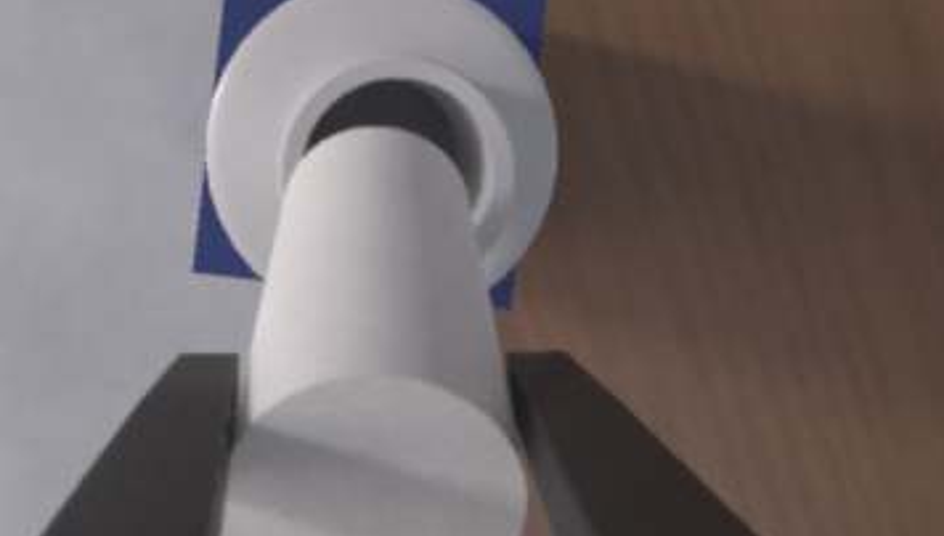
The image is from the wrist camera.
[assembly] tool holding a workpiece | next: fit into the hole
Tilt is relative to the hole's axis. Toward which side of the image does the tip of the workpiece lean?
Right
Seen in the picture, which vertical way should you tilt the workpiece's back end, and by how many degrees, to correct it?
Up, 23°
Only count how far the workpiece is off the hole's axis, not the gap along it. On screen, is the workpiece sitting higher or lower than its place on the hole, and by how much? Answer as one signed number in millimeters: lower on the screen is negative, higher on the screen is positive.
-3 mm
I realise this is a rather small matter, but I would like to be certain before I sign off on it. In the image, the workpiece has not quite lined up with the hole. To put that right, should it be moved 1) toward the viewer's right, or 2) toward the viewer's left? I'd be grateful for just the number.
1
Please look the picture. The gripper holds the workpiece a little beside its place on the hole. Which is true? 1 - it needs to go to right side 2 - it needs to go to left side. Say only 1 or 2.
1
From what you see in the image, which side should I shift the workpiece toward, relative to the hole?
The right
